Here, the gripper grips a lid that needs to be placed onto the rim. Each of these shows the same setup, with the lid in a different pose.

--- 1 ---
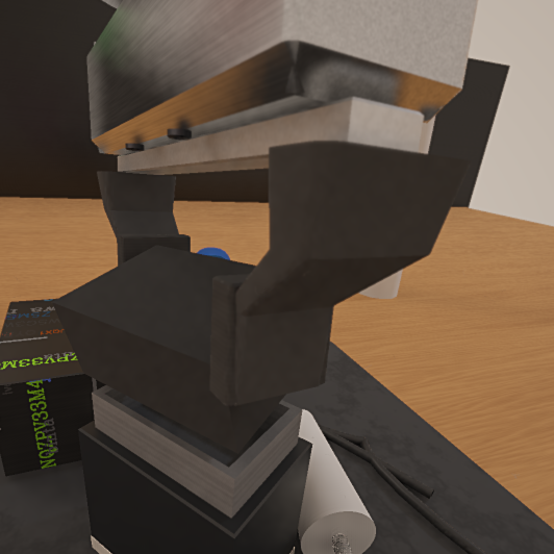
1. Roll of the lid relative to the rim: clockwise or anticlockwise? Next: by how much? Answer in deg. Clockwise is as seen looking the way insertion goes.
0.4° clockwise
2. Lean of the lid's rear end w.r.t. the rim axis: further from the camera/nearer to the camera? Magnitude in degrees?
8.4° nearer
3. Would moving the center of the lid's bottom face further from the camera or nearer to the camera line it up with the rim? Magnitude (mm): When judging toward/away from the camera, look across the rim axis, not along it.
2 mm nearer
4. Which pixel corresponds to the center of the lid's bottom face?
(198, 365)
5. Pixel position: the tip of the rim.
(197, 400)
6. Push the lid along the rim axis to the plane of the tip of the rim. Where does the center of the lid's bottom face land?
(197, 396)

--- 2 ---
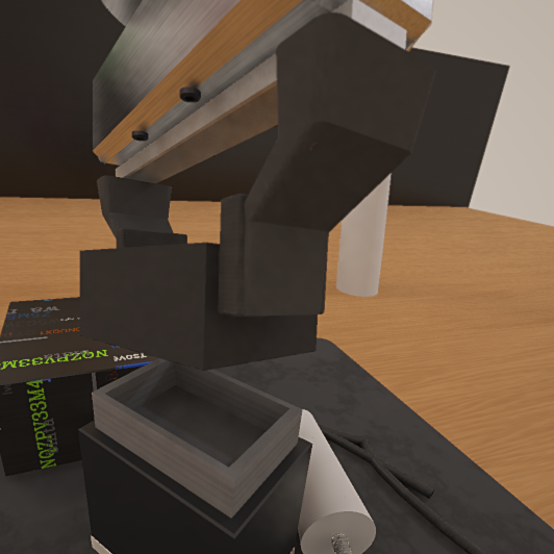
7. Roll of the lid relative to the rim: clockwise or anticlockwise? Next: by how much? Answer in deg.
10.6° clockwise
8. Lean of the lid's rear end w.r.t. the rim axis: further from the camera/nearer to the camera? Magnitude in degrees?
19.0° further
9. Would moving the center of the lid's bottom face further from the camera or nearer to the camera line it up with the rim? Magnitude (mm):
2 mm nearer
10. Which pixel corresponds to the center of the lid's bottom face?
(191, 343)
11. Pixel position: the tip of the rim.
(197, 400)
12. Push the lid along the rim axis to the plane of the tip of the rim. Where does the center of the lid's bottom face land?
(190, 397)

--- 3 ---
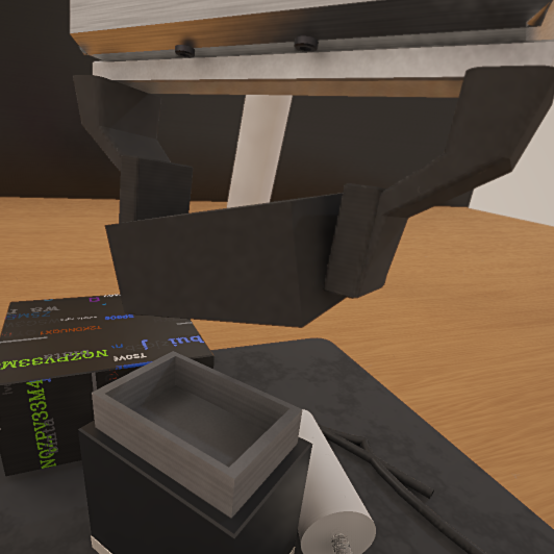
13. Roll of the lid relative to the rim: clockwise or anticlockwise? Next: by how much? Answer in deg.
0.0°
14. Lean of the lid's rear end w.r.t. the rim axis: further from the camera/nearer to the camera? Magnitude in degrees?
8.6° further
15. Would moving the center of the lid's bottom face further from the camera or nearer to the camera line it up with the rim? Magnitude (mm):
7 mm nearer
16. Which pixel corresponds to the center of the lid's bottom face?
(243, 299)
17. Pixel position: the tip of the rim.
(197, 400)
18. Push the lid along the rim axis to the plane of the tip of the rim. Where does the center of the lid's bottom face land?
(237, 389)

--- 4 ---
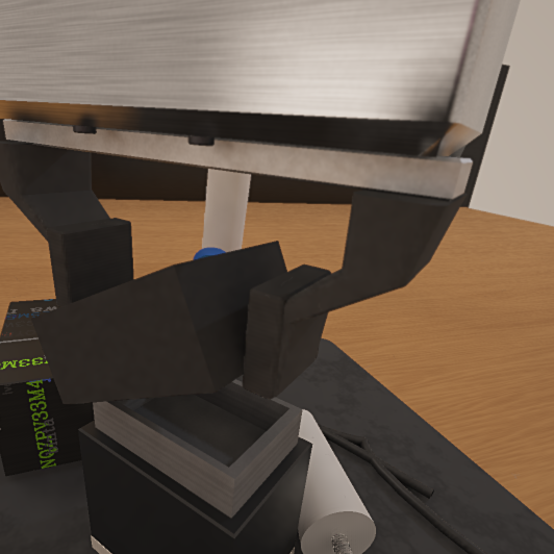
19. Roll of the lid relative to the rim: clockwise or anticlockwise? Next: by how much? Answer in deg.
1.3° anticlockwise
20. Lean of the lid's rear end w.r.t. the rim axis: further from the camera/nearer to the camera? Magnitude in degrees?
20.2° further
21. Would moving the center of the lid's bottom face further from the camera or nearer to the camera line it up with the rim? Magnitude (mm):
5 mm further
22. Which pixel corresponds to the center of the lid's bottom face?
(182, 369)
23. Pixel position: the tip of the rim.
(197, 400)
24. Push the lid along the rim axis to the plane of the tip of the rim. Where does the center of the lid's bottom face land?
(182, 411)

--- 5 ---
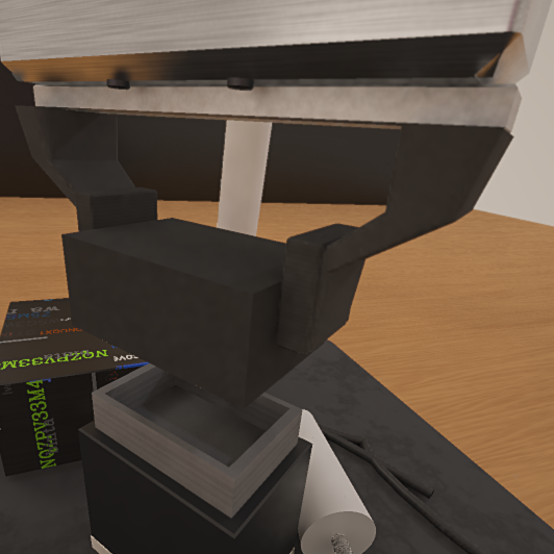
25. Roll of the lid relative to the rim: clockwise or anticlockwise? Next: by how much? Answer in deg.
0.0°
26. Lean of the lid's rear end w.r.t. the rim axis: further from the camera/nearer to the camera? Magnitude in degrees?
0.0°
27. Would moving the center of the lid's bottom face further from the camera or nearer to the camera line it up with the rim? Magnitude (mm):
0 mm
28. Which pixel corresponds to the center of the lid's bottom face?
(198, 335)
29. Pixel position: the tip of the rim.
(197, 400)
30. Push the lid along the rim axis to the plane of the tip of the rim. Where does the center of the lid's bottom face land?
(197, 400)

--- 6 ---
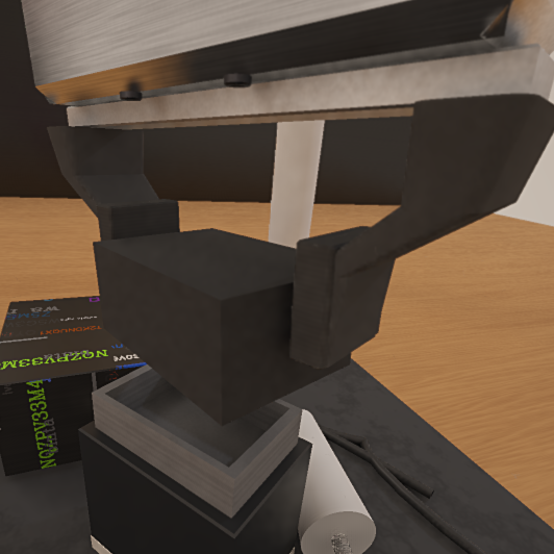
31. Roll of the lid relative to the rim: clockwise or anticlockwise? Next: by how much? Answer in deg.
15.7° clockwise
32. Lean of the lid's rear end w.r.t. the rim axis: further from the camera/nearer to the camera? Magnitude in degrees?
2.2° further
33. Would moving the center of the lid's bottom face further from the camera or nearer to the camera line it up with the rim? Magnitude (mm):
5 mm further
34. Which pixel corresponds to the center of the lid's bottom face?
(216, 345)
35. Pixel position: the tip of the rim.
(197, 400)
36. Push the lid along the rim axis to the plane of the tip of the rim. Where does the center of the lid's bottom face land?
(213, 410)

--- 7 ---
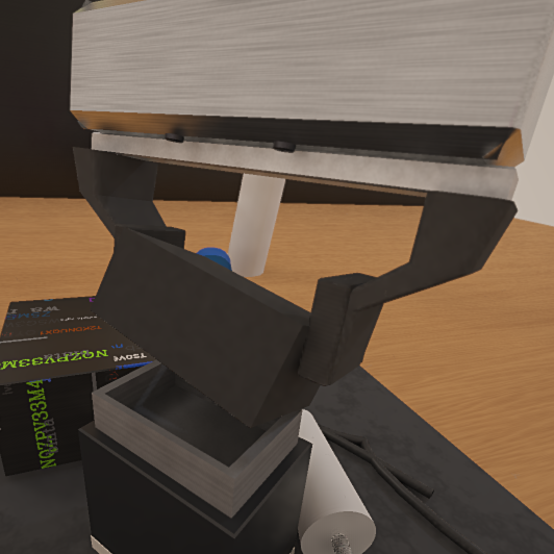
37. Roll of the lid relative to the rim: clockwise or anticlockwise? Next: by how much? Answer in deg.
0.1° anticlockwise
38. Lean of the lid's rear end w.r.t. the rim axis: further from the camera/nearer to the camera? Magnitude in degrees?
11.7° further
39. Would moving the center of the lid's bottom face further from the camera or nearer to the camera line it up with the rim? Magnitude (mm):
2 mm nearer
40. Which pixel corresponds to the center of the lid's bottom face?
(203, 360)
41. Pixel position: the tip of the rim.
(197, 400)
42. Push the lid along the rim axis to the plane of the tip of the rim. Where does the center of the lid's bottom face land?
(202, 397)
